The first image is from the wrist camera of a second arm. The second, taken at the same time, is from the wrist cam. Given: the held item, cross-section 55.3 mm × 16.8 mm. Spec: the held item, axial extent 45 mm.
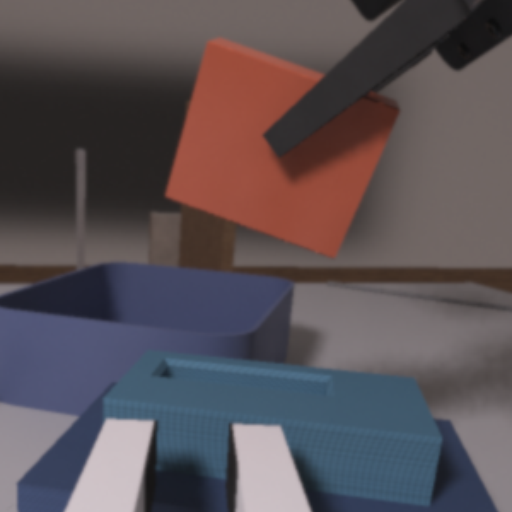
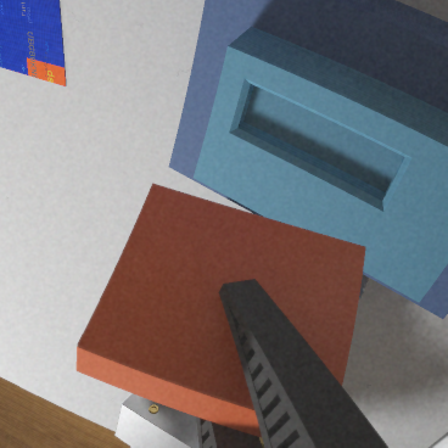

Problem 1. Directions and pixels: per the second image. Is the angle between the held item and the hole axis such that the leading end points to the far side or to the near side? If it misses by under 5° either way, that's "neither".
near side

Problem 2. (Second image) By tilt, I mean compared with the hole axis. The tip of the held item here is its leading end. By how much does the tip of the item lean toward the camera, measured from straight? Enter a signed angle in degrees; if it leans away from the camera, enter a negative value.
10°

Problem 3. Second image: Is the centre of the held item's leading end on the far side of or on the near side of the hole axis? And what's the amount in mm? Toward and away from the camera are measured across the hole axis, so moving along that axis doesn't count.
near side, 1.0 mm

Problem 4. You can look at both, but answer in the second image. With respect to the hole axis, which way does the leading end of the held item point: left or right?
left

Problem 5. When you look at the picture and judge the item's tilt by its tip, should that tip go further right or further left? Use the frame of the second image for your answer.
The tip should go further right.
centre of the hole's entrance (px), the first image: [243, 375]
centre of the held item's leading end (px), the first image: [252, 220]
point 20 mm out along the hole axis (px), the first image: [248, 318]
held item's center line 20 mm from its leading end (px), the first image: [274, 158]
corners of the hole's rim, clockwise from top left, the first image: [168, 360], [326, 377], [327, 393], [157, 374]
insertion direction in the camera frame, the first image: [-0.05, 0.95, 0.32]
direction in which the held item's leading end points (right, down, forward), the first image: [-0.28, 0.79, 0.54]
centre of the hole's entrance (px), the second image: [316, 144]
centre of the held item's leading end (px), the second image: [252, 234]
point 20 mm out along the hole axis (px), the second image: [297, 176]
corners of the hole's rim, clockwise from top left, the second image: [248, 86], [403, 160], [381, 204], [235, 130]
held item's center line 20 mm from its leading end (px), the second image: [232, 304]
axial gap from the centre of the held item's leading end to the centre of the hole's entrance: 51.6 mm
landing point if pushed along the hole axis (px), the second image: [314, 140]
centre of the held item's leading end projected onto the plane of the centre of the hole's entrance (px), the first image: [240, 374]
